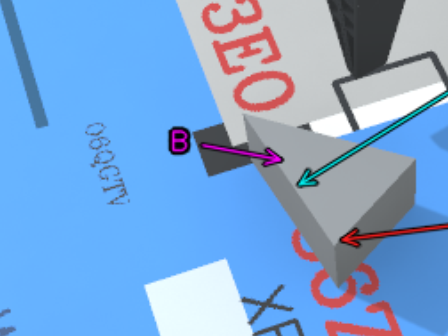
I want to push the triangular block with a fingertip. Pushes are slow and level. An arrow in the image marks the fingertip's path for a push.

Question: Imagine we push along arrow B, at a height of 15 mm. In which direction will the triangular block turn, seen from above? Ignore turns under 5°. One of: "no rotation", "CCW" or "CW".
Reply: CW

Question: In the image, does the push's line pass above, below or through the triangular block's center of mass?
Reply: Above it

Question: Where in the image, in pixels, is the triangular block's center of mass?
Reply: [332, 194]
